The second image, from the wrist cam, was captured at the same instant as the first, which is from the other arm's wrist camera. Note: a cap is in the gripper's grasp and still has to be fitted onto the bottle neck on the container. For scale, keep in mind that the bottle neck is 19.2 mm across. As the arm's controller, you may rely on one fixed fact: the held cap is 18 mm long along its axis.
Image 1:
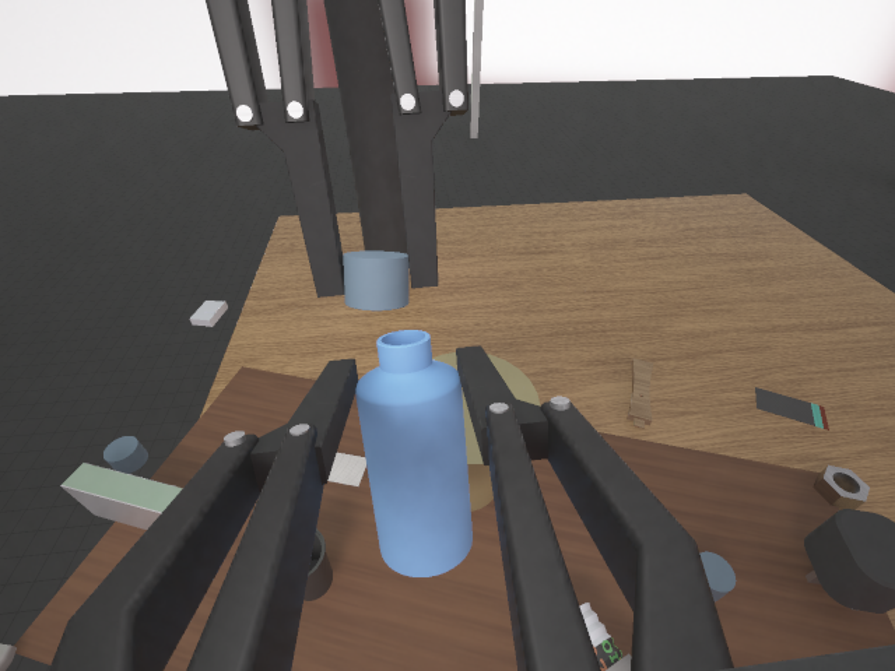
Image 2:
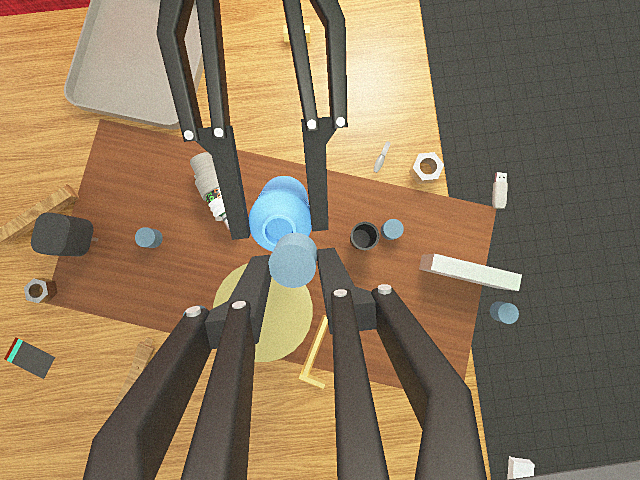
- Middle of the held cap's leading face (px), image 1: (377, 303)
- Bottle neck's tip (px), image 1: (403, 337)
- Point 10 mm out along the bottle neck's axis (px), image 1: (400, 310)
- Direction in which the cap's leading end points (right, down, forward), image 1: [-0.04, 0.95, 0.30]
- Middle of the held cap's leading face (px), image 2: (296, 252)
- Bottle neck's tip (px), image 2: (279, 231)
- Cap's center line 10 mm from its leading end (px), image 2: (293, 260)
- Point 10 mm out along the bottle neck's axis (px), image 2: (278, 237)
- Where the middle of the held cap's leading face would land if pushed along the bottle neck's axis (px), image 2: (296, 245)
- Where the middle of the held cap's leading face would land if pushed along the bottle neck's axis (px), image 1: (381, 332)
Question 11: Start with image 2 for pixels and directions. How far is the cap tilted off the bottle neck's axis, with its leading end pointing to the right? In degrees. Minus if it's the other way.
6
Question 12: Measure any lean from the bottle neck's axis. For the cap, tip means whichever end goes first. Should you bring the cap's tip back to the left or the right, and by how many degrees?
The left, 6°
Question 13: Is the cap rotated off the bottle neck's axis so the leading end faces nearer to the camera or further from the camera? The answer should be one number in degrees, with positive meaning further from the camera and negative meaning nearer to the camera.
-1
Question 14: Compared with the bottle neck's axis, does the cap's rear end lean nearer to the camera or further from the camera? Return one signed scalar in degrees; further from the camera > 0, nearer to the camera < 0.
1
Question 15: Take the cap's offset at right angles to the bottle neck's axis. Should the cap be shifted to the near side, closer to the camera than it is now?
Yes
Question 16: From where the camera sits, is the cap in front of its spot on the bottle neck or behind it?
behind
